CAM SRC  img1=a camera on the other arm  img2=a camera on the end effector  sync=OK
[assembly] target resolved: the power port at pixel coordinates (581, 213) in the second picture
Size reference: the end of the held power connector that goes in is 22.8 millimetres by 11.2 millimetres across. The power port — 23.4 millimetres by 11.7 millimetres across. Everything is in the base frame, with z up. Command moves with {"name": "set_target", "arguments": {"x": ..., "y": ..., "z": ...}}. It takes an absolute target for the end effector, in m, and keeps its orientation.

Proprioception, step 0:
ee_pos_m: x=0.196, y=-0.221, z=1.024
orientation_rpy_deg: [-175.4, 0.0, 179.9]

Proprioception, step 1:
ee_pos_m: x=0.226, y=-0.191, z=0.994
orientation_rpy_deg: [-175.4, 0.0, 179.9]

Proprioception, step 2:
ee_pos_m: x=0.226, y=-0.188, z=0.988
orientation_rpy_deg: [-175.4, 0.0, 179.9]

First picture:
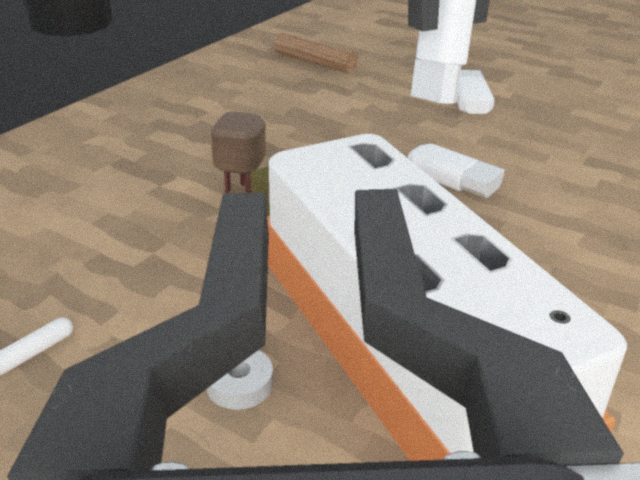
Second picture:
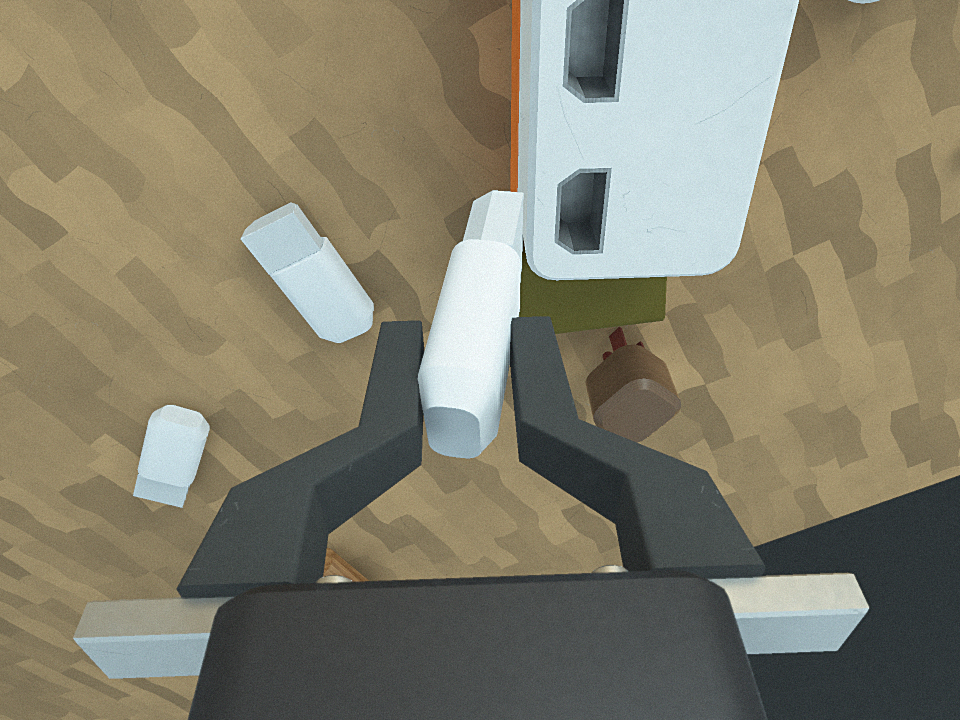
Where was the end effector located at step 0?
x=0.196, y=-0.221, z=1.024

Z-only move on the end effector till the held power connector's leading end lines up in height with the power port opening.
{"name": "set_target", "arguments": {"x": 0.226, "y": -0.188, "z": 0.960}}
